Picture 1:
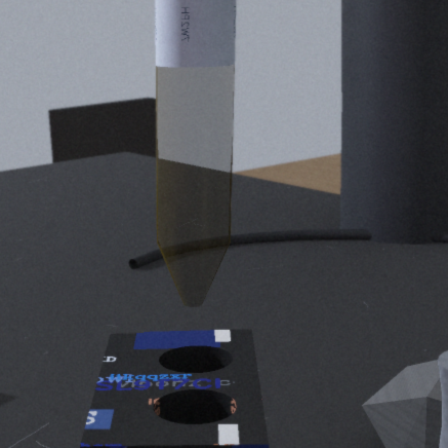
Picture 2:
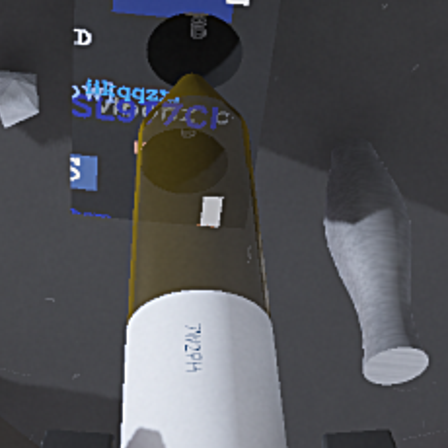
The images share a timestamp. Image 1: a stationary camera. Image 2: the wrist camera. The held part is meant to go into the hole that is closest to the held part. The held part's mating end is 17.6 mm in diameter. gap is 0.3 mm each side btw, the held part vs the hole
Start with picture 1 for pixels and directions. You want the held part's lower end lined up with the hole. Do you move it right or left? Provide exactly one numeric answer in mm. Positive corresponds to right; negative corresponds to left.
0.2

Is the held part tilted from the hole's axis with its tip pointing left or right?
Left

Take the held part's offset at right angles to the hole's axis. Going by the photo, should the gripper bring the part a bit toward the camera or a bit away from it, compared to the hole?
A bit toward the camera, 2.2 mm.

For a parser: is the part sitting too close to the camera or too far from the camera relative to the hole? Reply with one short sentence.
It is too far from the camera.
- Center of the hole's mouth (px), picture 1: (195, 358)
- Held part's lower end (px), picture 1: (192, 304)
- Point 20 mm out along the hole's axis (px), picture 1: (193, 281)
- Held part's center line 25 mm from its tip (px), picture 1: (193, 203)
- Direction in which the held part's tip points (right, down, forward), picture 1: [0.02, 0.95, 0.32]
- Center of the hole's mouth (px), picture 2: (194, 52)
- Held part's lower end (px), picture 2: (192, 83)
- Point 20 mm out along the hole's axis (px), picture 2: (191, 115)
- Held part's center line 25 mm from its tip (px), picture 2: (194, 176)
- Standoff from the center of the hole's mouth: 13.4 mm
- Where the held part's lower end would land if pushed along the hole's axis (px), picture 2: (194, 43)
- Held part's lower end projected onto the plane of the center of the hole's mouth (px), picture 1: (194, 355)
